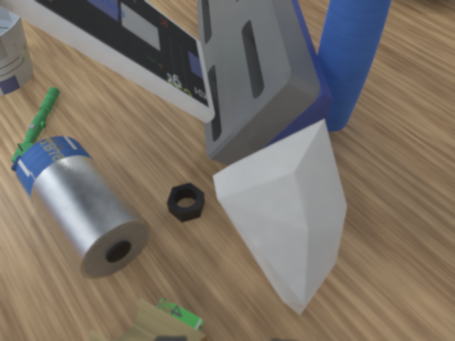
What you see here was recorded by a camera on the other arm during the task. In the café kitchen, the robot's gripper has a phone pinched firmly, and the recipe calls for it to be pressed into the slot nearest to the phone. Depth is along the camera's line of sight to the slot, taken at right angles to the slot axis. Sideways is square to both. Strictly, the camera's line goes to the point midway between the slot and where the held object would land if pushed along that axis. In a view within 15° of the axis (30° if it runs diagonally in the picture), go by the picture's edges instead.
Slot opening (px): (213, 100)
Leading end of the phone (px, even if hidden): (203, 80)
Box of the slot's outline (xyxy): [207, 65, 221, 141]
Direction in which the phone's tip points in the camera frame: [0.64, 0.30, 0.71]
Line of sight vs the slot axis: 65.6°
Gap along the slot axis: 10.8 mm
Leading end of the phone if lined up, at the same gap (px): (196, 92)
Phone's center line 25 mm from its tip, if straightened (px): (159, 59)
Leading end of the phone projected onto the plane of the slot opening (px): (221, 89)

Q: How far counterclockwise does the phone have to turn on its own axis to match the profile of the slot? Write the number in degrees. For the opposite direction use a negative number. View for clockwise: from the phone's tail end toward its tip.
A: 0.9

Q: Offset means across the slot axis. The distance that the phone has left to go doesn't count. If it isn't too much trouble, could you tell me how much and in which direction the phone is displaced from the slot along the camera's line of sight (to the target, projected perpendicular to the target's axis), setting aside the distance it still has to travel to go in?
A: 2.4 mm toward the camera

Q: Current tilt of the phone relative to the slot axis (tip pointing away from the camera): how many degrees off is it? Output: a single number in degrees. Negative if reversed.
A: 14.2

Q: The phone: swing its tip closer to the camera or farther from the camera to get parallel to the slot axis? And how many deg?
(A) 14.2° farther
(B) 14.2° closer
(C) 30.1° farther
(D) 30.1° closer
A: B

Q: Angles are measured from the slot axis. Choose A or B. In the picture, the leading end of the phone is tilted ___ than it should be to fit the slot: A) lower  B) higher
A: A
